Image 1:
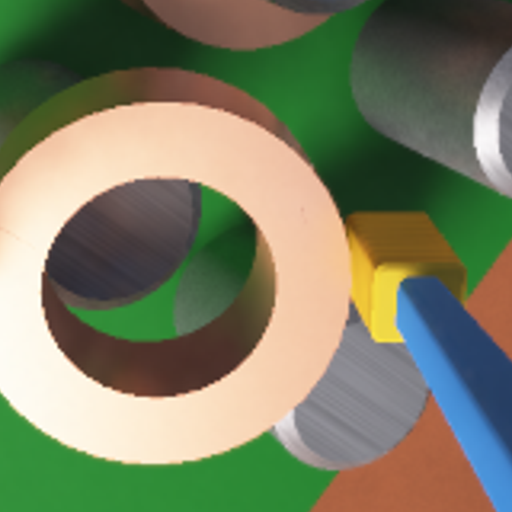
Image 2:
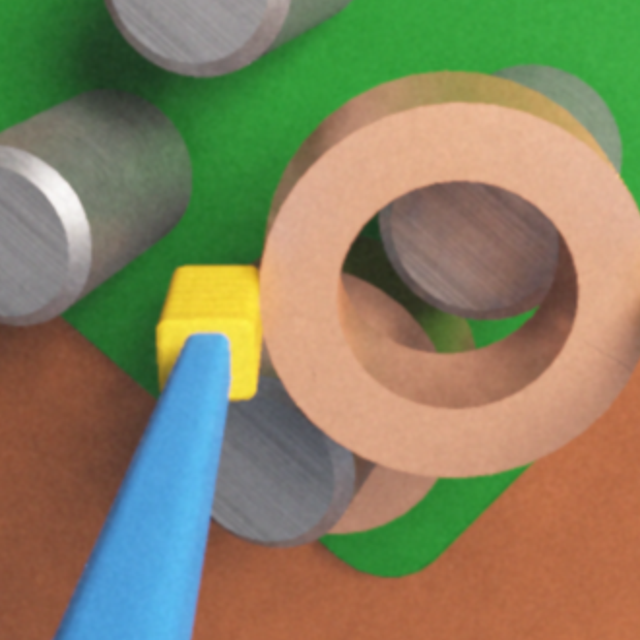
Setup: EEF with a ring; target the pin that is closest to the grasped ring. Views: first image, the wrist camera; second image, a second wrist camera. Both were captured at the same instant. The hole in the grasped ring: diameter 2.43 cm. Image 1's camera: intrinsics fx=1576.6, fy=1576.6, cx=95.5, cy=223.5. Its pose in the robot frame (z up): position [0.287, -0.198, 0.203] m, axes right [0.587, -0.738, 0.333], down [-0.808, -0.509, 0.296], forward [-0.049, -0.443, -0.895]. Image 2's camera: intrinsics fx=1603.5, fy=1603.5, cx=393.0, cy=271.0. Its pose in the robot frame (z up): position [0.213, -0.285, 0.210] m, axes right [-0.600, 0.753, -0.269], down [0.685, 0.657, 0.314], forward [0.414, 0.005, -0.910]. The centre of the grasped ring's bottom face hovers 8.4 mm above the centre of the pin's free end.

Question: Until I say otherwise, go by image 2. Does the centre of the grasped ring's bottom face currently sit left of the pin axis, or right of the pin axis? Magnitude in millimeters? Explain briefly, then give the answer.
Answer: Leading end at (447, 250), pin at (474, 228)
Gap along the axis ≈ 8.4 mm
Pushed straight on, it lands at (465, 228)
Its miss has a component of 9.2 px left
Scale that way ≈ 8.62 px/mm
Offset = 9.2 / 8.62 = 1.1 mm
Final answer: 1.1 mm left
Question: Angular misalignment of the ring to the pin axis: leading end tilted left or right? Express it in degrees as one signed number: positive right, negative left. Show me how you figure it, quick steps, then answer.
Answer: Leading end at (447, 250)
10 mm back along its center line: (454, 280)
If it were straight, that would be at (424, 279)
The difference has a component of 28.5 px right
At about 9.46 px/mm, that's 28.5 / 9.46 = 3.0 mm
Its tail end leans asin(3.0 / 10) = 17° that way, so its leading end points left
Final answer: -17
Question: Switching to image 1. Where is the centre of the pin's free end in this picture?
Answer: (114, 220)
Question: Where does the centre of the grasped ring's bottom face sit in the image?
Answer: (149, 240)
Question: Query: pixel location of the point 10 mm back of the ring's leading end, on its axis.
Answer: (155, 272)
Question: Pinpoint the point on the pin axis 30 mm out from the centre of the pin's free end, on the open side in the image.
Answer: (218, 309)
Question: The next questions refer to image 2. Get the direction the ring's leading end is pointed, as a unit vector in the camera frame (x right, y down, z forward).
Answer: [-0.03, -0.32, 0.95]
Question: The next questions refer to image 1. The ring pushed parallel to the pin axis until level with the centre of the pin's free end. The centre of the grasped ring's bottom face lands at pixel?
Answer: (123, 218)
